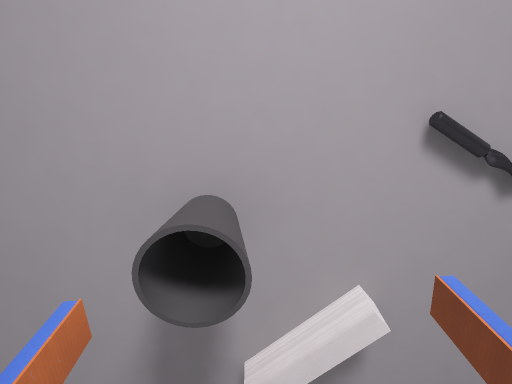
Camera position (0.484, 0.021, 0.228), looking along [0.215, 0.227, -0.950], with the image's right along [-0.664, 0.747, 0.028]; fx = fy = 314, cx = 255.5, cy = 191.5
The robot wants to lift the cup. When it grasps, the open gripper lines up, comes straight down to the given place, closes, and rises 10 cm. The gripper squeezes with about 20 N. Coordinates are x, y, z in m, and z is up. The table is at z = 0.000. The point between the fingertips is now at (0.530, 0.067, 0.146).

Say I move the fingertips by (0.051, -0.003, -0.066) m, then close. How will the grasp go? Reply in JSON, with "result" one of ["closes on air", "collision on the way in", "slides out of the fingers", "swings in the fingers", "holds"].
{"result": "closes on air"}

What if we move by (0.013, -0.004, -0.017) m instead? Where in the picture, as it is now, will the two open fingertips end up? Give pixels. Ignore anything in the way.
(80, 301) and (371, 281)

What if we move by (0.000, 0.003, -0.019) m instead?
(118, 286) and (408, 267)
